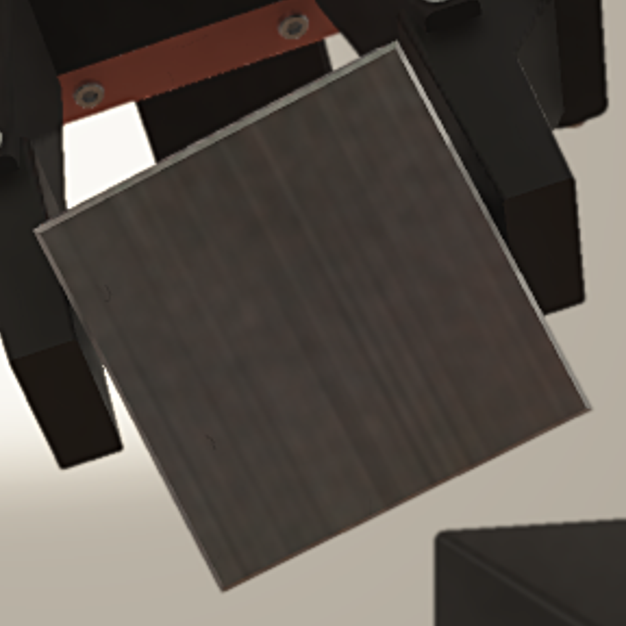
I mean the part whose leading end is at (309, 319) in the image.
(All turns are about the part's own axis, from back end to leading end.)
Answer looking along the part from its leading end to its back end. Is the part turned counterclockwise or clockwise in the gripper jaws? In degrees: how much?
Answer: 9.1° counterclockwise

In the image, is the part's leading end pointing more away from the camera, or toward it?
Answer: Toward

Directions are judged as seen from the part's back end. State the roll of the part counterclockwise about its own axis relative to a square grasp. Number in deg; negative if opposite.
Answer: -9.1
